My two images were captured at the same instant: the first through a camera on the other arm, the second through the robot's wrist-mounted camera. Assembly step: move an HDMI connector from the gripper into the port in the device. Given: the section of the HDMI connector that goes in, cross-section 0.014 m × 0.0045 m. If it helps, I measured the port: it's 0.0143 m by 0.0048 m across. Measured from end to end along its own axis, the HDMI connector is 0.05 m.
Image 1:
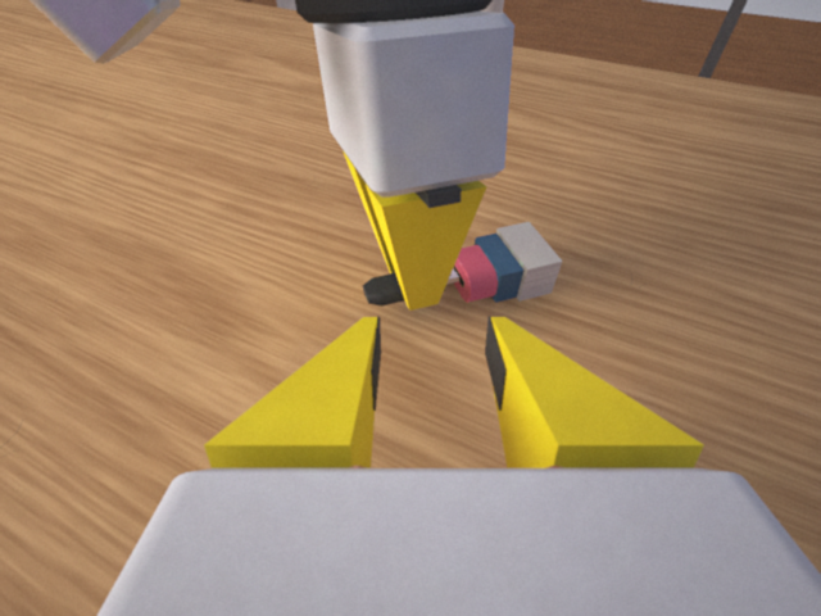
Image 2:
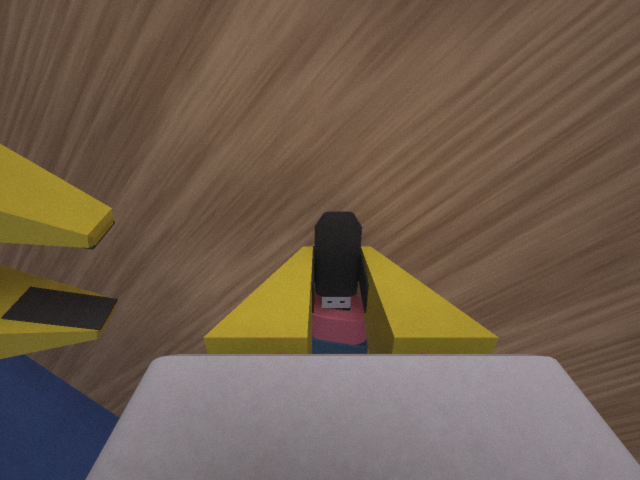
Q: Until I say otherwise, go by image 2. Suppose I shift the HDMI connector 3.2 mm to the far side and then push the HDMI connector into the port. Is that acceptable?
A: Not yet. Roll the HDMI connector 12 degrees clockwise, as seen from its tail end. Then make that move, and guide it straight in.
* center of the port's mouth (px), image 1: (458, 276)
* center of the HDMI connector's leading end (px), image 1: (454, 273)
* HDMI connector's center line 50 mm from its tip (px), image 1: (366, 294)
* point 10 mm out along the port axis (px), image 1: (442, 280)
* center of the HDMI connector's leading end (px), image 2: (335, 305)
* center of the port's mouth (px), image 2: (336, 305)
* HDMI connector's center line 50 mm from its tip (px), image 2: (338, 214)
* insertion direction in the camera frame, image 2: [0.00, 0.87, 0.50]
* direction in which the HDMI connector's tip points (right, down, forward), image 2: [0.00, 0.87, 0.50]
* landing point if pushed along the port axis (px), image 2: (335, 309)
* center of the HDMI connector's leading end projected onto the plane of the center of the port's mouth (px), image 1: (459, 272)

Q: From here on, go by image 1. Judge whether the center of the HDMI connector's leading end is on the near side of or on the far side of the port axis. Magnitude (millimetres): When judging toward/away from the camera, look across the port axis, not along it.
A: near side, 2.4 mm

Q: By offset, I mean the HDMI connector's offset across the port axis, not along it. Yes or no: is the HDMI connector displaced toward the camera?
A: Yes
